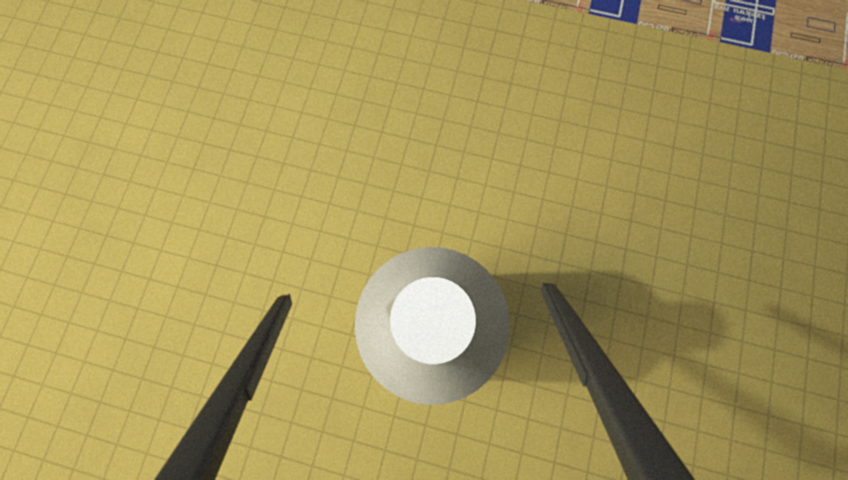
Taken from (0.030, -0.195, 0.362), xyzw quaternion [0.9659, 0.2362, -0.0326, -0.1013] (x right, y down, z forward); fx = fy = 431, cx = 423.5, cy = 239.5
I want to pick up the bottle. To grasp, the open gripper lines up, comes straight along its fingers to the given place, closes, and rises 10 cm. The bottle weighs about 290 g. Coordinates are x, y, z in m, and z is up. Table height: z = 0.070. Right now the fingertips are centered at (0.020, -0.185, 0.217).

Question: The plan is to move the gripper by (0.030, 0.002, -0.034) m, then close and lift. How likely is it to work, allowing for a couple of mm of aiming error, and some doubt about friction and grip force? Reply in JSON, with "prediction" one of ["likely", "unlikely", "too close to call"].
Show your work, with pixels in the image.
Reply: Open fingertips: (383, 334) and (590, 325)
Their height above the table: 0.113 m
Way in: a finger hits the bottle at (383, 345).
Answer: {"prediction": "unlikely"}
